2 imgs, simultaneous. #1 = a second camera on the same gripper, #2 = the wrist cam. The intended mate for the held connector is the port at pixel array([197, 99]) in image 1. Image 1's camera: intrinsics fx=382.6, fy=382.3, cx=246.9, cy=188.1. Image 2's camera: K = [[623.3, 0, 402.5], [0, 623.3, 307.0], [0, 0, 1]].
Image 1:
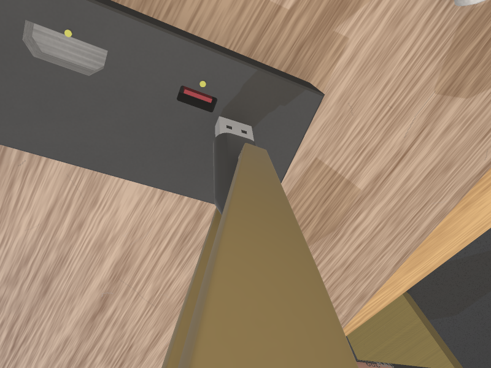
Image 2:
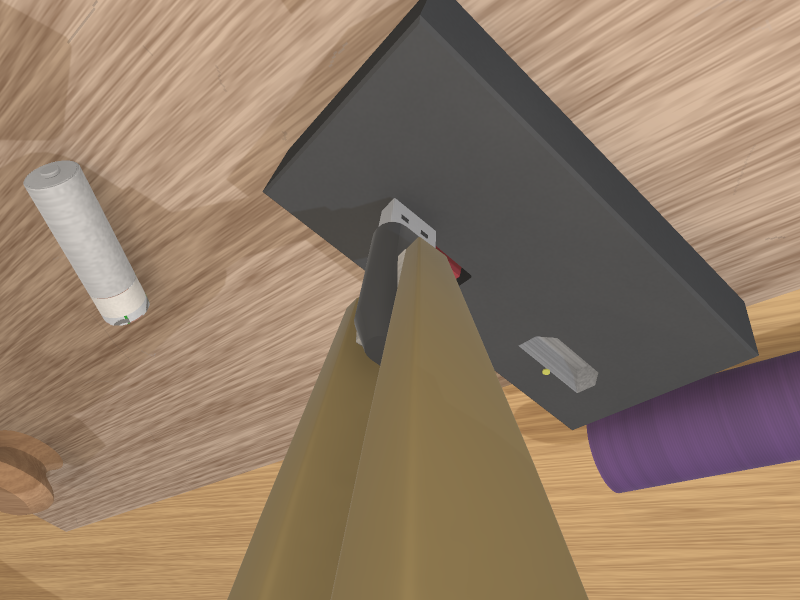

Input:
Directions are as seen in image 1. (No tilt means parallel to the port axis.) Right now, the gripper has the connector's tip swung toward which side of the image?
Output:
Right
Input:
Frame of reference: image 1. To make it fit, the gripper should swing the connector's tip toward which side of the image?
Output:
Left
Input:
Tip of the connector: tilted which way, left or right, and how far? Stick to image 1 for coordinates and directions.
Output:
6° to the right
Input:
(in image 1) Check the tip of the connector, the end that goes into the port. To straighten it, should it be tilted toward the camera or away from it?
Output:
Away from it
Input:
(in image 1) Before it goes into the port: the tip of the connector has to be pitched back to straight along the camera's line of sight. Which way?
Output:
Away from the lens
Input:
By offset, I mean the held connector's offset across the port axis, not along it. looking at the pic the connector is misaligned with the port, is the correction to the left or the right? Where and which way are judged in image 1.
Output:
to the left
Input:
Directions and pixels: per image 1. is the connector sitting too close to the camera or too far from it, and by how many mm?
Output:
too far from the camera, 12 mm
